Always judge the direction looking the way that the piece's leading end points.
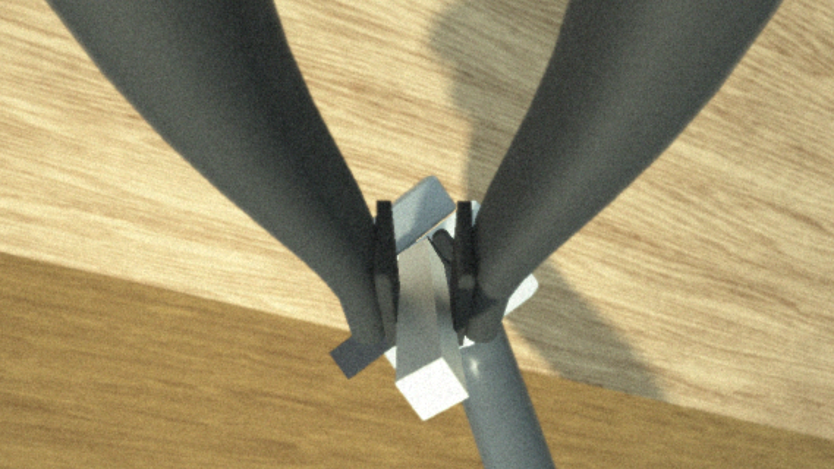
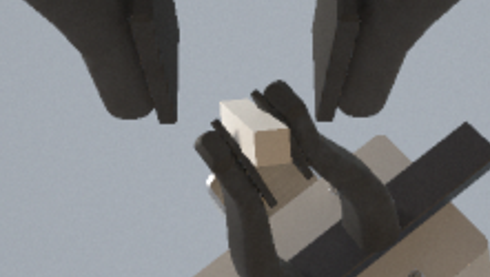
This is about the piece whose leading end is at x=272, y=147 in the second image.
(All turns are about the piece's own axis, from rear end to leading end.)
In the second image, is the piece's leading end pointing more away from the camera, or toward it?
toward
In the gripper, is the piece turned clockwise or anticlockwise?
anticlockwise
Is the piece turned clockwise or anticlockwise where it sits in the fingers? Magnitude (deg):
anticlockwise, 31 degrees
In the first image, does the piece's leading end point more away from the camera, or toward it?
away
